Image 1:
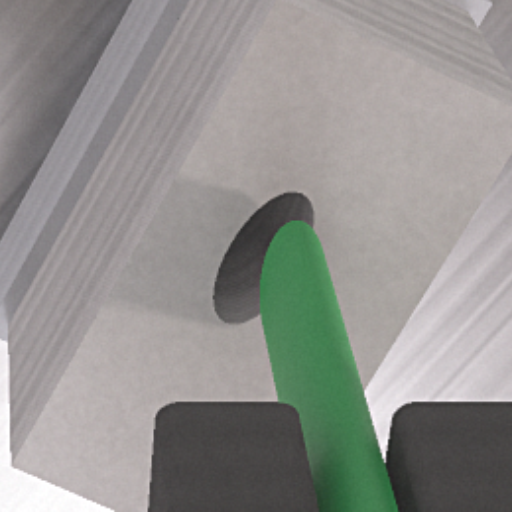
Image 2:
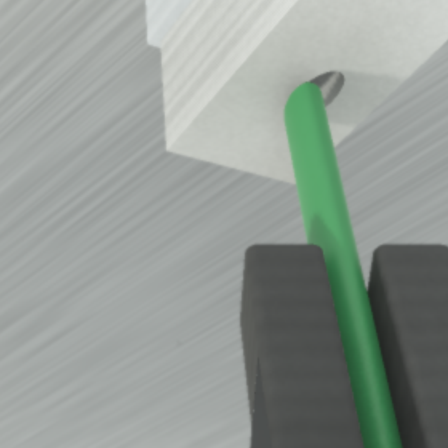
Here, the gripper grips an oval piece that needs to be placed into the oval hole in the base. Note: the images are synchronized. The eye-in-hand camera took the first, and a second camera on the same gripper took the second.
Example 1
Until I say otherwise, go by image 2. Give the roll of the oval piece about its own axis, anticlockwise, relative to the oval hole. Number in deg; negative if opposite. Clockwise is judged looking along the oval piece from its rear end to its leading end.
26

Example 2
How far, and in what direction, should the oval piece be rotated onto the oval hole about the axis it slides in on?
26 degrees clockwise

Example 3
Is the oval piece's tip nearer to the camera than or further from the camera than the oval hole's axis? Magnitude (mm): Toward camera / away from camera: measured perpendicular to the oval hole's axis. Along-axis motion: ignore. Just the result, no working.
1.4 mm nearer

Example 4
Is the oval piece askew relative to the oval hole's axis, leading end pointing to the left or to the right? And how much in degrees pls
1° left

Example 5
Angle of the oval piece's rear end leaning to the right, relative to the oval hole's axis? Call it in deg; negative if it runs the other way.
1

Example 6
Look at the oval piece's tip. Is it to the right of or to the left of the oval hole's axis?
left

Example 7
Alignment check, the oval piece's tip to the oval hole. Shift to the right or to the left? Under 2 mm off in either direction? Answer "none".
none

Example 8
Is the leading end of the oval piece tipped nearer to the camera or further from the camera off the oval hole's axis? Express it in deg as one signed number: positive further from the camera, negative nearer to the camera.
-1

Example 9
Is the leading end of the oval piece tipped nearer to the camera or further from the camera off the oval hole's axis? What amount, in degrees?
1° nearer
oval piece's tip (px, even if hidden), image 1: (292, 287)
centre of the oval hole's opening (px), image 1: (263, 258)
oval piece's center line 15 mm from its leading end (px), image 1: (324, 417)
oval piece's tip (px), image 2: (302, 105)
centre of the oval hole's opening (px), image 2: (313, 97)
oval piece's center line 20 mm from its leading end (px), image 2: (335, 265)
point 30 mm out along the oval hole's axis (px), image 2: (360, 345)
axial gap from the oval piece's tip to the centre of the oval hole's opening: 1.9 mm
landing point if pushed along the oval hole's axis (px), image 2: (300, 92)
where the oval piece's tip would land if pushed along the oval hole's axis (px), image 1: (288, 272)

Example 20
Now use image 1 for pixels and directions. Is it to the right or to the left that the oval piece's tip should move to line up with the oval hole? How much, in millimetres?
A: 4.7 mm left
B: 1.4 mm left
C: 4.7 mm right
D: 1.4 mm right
B
